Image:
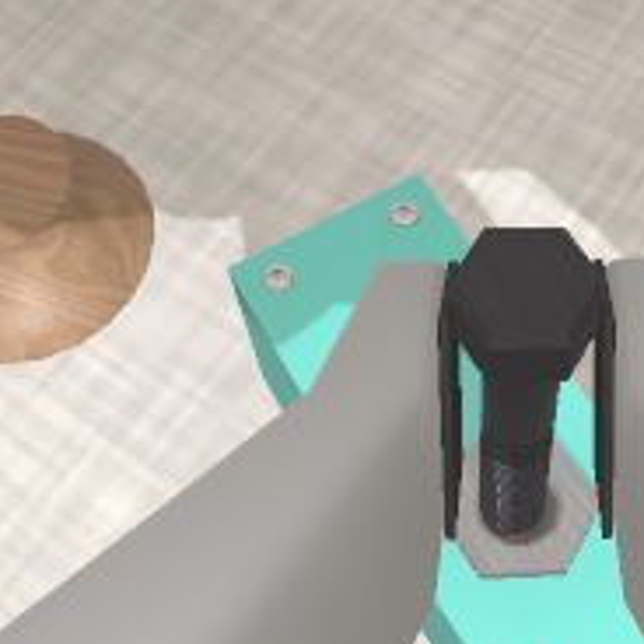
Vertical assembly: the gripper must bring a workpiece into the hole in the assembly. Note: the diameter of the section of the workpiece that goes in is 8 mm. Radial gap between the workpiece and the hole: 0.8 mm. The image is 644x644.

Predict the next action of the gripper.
Move the workpiece 0.9 mm right and 1.8 mm to the far side. Then slide it straight in.
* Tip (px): [511, 509]
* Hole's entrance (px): [519, 504]
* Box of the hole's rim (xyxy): [480, 469, 557, 540]
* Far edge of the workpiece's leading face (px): [513, 480]
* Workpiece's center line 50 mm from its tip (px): [526, 298]
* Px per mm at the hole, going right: 8.1
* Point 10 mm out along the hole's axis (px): [521, 475]
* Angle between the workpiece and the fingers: 51°
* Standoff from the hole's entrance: 3.1 mm
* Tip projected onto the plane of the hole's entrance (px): [511, 517]
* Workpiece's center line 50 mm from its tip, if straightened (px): [522, 314]
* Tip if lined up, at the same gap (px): [519, 496]
